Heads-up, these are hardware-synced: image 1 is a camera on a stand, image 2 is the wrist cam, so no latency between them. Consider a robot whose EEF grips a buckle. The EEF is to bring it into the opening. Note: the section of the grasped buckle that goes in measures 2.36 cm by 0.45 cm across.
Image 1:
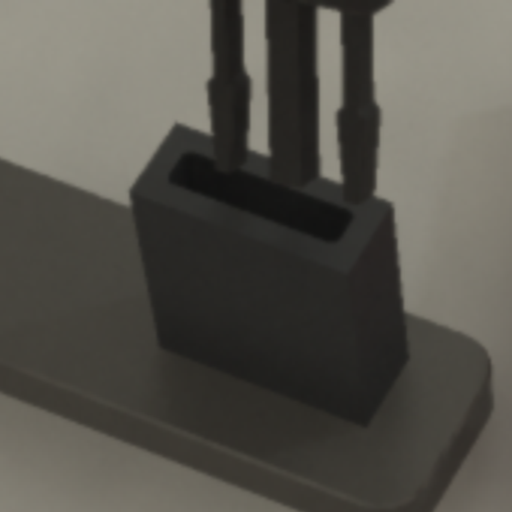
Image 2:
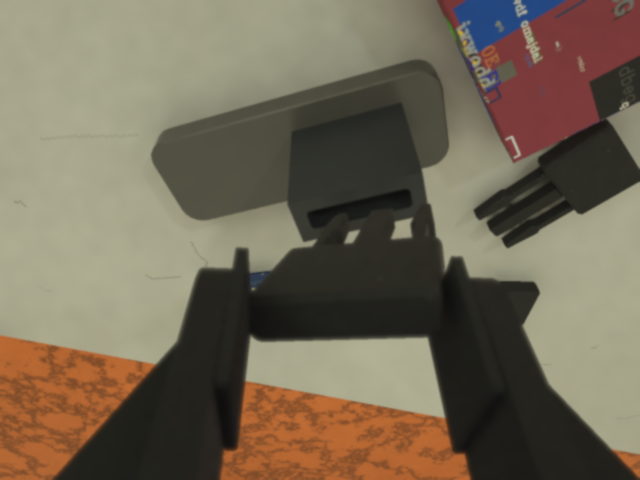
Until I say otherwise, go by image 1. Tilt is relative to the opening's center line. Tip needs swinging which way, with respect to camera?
Away from the camera.
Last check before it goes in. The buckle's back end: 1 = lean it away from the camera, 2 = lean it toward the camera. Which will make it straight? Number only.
2
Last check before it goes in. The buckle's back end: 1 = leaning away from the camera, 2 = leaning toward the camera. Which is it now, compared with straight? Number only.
1
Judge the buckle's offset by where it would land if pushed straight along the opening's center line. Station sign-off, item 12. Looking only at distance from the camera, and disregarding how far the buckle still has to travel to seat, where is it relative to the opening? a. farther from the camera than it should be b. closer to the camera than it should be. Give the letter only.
b
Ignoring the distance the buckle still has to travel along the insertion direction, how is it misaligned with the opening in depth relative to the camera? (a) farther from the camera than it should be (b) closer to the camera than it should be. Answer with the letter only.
b
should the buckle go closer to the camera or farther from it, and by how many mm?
farther from the camera, 2.7 mm
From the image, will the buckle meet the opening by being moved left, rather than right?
Yes
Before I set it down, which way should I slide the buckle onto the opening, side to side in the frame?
Left
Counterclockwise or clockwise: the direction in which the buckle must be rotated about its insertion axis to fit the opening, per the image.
counterclockwise
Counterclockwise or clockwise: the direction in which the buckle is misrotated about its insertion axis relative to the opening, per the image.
clockwise
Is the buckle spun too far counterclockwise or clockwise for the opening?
Clockwise
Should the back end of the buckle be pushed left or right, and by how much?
Left, 6.1°
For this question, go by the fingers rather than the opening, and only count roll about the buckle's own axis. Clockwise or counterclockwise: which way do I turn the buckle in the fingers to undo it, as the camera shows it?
clockwise
